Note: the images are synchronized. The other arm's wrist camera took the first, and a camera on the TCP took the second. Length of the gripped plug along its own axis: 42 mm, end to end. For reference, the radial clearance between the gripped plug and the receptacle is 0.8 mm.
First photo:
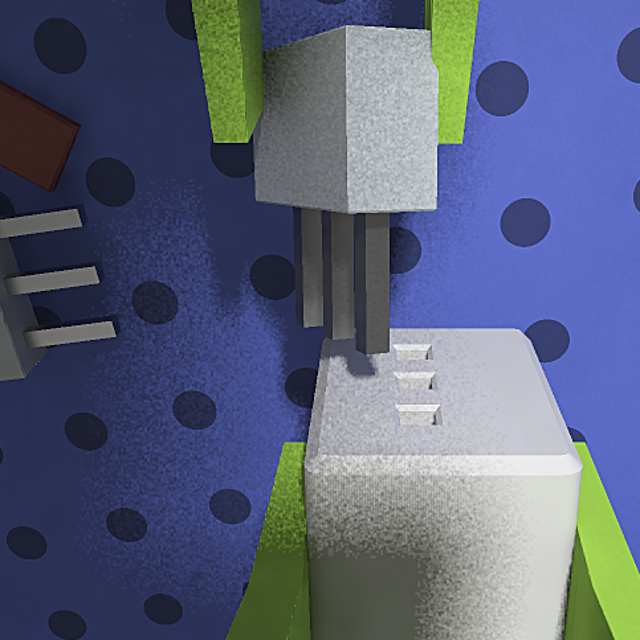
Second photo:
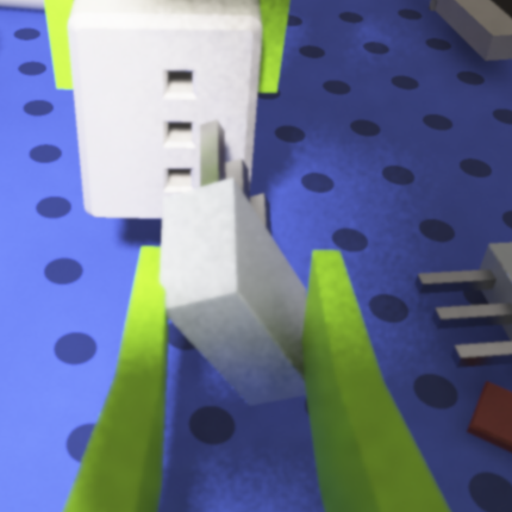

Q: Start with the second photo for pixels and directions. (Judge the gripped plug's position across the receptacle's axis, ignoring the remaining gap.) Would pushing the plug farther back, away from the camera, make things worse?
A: Yes
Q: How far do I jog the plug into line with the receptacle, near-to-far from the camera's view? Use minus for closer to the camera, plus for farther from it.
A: -3.7 mm
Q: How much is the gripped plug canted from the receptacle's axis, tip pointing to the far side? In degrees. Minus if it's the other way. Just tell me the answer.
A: -10
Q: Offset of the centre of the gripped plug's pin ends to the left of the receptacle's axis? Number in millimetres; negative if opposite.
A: -11.5
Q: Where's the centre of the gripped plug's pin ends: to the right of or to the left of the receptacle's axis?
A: Right
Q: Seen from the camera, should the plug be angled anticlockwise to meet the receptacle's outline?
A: No
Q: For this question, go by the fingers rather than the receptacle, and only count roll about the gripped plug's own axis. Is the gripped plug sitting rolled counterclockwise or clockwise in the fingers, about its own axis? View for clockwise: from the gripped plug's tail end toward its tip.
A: Counterclockwise
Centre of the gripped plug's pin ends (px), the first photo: x=339, y=337
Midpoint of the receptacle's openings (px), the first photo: x=415, y=380
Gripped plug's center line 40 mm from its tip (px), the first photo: x=335, y=61
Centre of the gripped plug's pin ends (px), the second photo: x=236, y=166
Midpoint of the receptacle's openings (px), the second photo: x=179, y=134
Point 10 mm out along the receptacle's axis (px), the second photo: x=178, y=164
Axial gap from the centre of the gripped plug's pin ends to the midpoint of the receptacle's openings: 5.9 mm
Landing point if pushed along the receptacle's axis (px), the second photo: x=235, y=148
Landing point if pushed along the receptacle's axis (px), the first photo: x=339, y=372
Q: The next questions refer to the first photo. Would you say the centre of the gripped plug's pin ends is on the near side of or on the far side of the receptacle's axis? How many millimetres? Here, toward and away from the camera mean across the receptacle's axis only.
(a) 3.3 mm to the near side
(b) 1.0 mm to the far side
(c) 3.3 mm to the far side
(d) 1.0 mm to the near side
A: c
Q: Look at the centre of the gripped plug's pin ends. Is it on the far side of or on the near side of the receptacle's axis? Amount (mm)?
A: Far side, 3.3 mm
